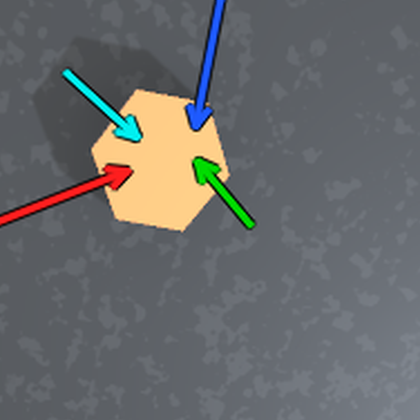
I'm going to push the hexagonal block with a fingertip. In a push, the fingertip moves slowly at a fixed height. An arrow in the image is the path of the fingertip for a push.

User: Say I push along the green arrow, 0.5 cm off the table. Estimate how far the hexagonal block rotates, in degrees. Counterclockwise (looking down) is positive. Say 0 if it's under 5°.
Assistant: 14
